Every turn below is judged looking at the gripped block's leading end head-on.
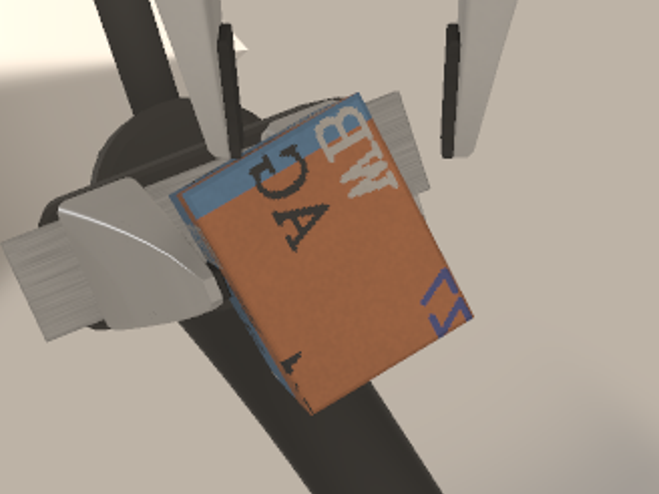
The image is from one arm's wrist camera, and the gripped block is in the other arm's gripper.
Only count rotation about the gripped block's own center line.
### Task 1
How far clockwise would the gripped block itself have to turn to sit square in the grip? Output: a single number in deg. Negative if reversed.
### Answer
9
